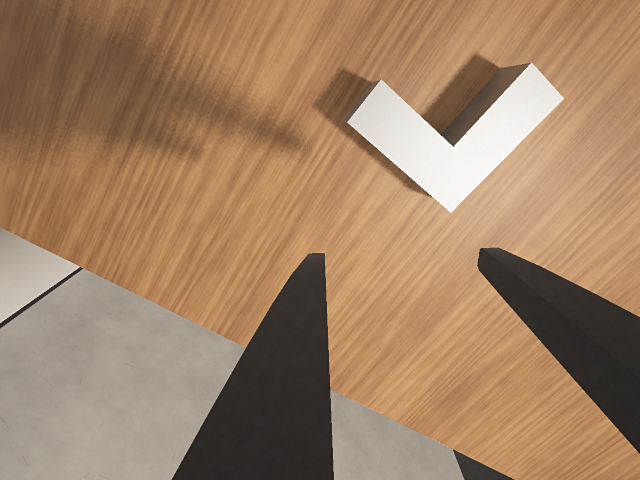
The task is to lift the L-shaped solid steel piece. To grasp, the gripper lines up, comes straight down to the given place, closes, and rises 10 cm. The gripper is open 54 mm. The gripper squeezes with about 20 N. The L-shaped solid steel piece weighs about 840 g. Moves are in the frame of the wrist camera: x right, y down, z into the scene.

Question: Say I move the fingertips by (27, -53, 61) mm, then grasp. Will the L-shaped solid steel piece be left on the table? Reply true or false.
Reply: true

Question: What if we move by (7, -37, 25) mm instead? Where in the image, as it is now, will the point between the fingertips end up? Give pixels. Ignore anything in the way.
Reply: (402, 169)

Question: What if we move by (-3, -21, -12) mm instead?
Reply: (402, 196)
